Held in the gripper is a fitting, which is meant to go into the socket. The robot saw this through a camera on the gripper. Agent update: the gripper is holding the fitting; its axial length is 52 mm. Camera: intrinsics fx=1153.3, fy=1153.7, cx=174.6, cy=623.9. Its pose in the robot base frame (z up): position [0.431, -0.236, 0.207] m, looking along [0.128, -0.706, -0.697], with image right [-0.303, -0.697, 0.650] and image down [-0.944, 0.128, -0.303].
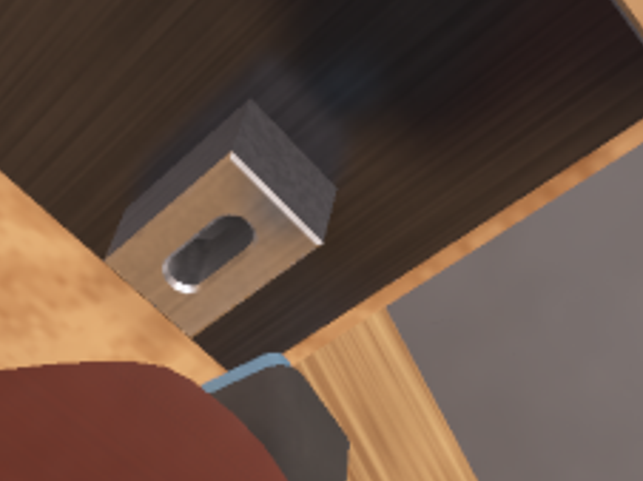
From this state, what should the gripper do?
Tilt the fitting's back end 12 degrees left and 4 degrees away from the camera, pivoting on its tip. Roll it 15 degrees counterclockwise, as seen from its back end. Shift the fitting 6 mm left and 2 mm toward the camera. Then slide it straight in.

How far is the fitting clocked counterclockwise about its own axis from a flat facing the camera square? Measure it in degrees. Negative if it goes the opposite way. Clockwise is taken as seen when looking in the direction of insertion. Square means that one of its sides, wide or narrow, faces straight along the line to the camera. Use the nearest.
28

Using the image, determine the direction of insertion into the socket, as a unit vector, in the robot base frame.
[0.75, -0.66, 0.00]

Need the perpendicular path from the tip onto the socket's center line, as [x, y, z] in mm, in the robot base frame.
[4.2, 4.8, -1.8]

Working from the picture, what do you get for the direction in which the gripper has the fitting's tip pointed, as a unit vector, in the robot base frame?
[0.84, -0.53, -0.16]

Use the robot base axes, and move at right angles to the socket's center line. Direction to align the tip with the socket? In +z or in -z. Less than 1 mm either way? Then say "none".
-z
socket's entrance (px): (208, 255)
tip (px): (243, 378)
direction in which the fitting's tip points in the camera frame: [0.01, -0.81, 0.59]
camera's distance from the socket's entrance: 11.4 cm
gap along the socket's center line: 12 mm
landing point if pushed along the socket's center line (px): (268, 289)
